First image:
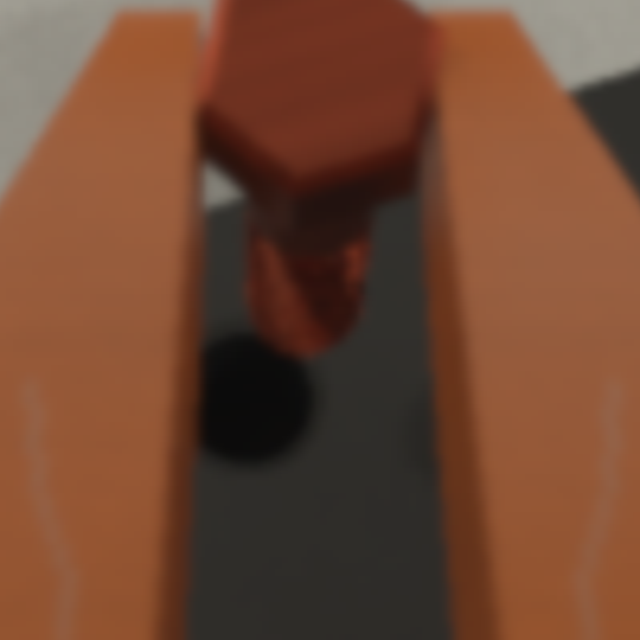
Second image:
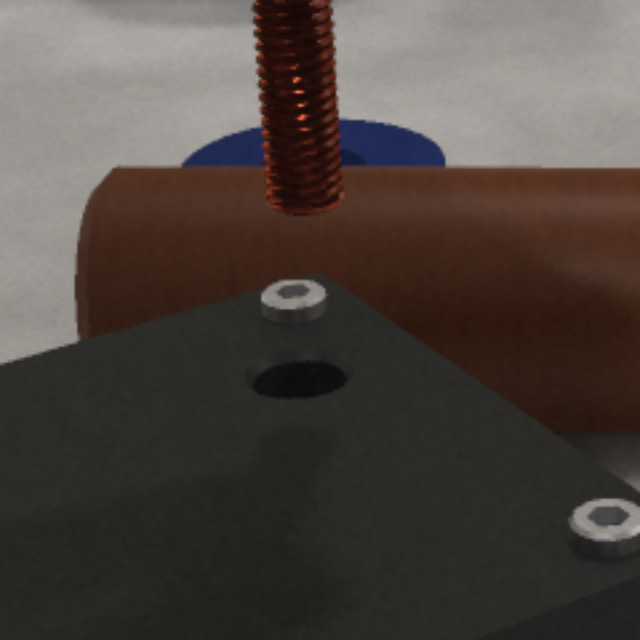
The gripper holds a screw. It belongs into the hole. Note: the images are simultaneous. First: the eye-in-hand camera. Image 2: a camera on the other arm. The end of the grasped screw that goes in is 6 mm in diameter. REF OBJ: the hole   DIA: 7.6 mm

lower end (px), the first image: (304, 300)
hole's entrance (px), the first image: (246, 395)
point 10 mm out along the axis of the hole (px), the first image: (243, 354)
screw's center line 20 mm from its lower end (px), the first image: (312, 178)
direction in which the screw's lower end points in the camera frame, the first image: [-0.01, 0.35, 0.94]
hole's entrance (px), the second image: (299, 373)
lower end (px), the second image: (305, 201)
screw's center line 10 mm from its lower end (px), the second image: (296, 74)
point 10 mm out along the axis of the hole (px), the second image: (287, 259)
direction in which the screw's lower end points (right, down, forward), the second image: [0.00, 0.83, 0.56]
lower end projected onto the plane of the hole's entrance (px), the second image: (323, 388)
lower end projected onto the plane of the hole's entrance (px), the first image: (303, 370)
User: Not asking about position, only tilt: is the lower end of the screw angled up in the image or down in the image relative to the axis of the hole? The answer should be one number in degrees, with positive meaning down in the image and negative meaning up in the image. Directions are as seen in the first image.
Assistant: 2
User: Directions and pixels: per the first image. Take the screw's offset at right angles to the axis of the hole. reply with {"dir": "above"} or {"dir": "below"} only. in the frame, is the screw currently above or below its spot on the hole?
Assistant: {"dir": "above"}
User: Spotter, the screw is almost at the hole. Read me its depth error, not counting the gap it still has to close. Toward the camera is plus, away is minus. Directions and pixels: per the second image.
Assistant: +3.0 mm
